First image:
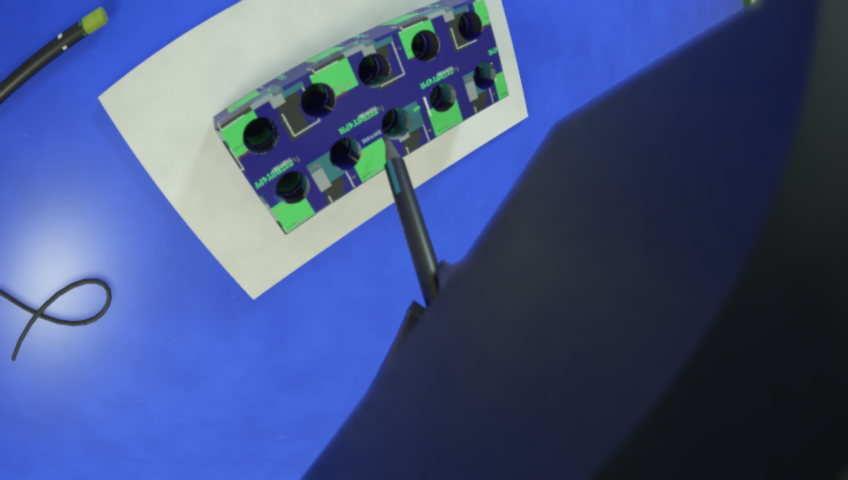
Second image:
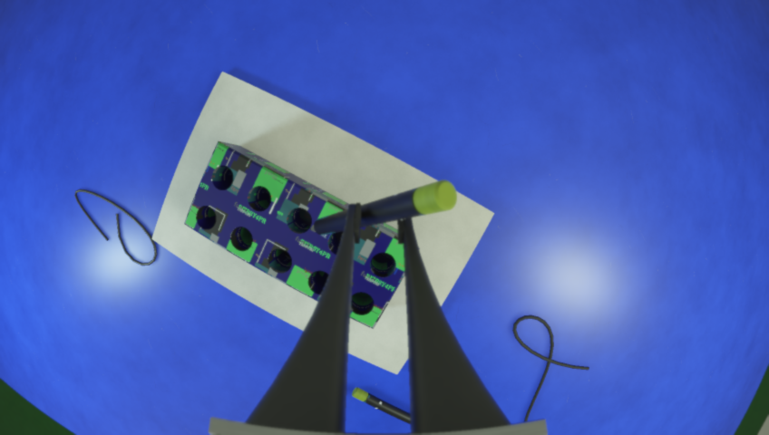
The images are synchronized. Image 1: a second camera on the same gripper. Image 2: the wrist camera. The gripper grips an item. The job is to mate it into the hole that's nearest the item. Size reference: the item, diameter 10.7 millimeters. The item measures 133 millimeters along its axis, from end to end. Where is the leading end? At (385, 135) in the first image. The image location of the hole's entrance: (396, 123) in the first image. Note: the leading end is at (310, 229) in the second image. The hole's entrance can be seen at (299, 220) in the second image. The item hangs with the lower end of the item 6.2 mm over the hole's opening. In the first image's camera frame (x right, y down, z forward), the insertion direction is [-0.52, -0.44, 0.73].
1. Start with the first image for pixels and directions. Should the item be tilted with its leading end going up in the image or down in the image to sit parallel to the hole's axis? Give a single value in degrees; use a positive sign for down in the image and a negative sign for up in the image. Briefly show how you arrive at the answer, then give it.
Leading end at (385, 135)
50 mm back along its center line: (410, 215)
If it were straight, that would be at (438, 161)
The difference has a component of 62.9 px down in the image
At about 2.27 px/mm, that's 62.9 / 2.27 = 27.7 mm
Its back end leans asin(27.7 / 50) = 34° that way, so its leading end points up in the image
=> 34
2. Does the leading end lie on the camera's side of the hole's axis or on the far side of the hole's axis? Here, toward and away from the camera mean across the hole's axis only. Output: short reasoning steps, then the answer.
The first image: leading end at (385, 135), hole at (396, 123)
The second image: leading end at (310, 229), hole at (299, 220)
Let g be the gap along the axis, d the offset away from the first image's camera, and s the offset downward in the first image
s ≈ 8.2 mm
In the first image it looks -2.9 mm out along the axis: 0.5 g + 0.86 d - 0.03 s = -2.9
In the second image it looks 8.8 mm across the axis (down is positive): -0.95 d + 0.3 s = 8.8
Solving: g = 6.2 mm, d = -6.7 mm
=> Camera's side
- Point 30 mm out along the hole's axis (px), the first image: (425, 135)
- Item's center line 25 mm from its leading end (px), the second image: (324, 225)
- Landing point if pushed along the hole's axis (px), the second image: (312, 228)
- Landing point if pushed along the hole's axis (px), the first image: (380, 132)
